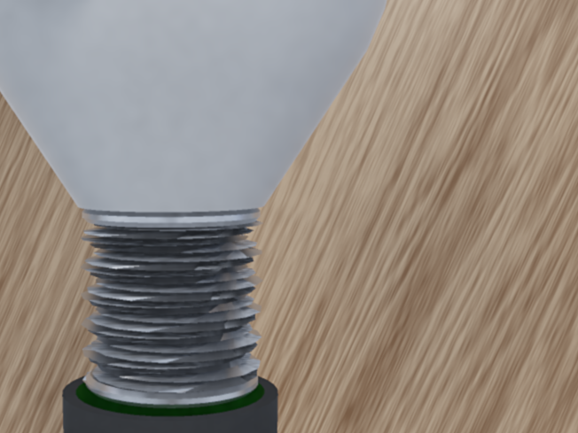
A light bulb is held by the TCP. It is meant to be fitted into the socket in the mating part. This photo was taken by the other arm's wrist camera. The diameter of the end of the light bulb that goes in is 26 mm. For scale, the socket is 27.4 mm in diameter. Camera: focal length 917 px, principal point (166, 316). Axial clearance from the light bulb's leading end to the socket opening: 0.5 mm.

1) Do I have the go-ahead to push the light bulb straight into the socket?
Yes. It's lined up and straight, so push it straight in.
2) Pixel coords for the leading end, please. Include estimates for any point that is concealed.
(171, 385)
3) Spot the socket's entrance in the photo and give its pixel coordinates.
(170, 389)
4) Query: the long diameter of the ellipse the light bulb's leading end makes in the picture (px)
162 px
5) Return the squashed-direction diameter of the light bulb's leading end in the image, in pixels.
42 px
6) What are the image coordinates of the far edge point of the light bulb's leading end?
(171, 366)
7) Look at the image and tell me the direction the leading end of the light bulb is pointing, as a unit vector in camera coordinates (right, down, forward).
[0.01, 0.98, 0.18]
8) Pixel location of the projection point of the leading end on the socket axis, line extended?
(170, 385)
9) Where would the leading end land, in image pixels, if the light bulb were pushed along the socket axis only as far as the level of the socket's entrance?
(171, 389)
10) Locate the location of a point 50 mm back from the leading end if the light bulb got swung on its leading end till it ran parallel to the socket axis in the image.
(170, 27)
